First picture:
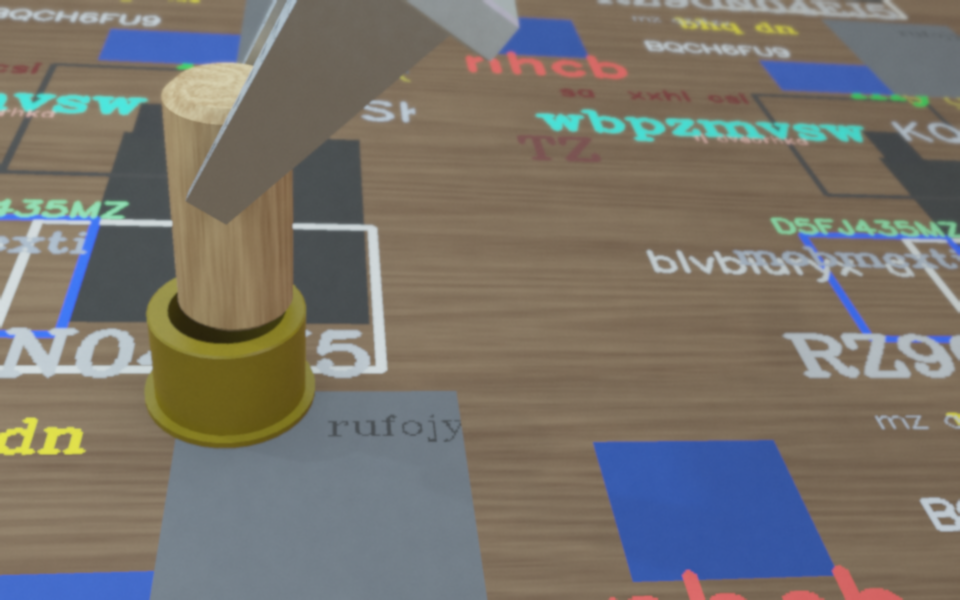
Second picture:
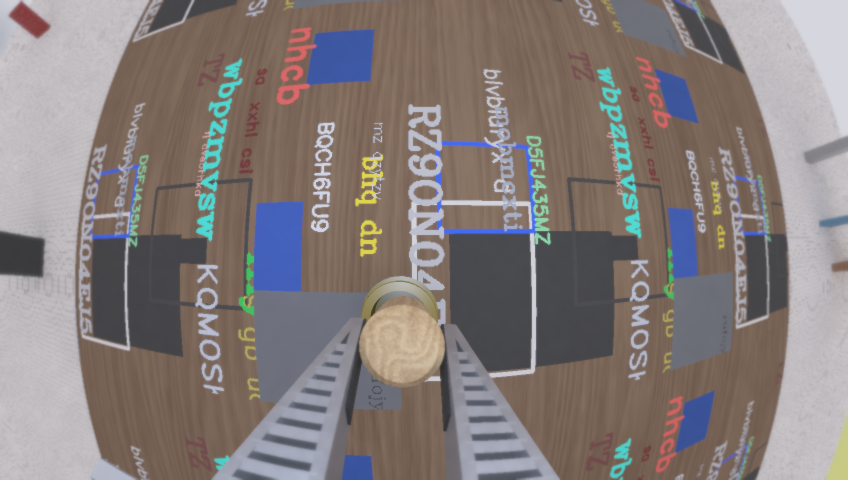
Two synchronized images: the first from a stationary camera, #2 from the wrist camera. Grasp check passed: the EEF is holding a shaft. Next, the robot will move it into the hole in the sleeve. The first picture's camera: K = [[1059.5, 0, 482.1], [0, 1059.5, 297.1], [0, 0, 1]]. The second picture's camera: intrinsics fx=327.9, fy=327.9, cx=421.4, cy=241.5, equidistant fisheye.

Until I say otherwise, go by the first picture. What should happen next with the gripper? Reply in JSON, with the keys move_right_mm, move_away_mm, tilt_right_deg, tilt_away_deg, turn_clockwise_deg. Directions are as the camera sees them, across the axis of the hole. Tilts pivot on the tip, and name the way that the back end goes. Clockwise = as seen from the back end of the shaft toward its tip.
{"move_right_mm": -1.8, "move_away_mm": -1.5, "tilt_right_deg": 0, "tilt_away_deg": 0, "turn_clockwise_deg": 0}
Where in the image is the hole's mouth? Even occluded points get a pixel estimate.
[227, 308]
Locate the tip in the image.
[236, 302]
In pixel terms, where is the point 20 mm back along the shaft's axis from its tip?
[233, 217]
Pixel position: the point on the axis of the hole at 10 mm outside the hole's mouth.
[225, 266]
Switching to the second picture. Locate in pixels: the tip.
[403, 323]
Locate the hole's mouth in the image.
[399, 319]
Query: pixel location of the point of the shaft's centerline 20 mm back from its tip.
[402, 331]
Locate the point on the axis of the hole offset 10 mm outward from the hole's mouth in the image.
[398, 322]
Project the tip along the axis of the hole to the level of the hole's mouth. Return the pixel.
[403, 323]
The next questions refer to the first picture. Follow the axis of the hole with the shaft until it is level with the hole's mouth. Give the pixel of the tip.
[236, 303]
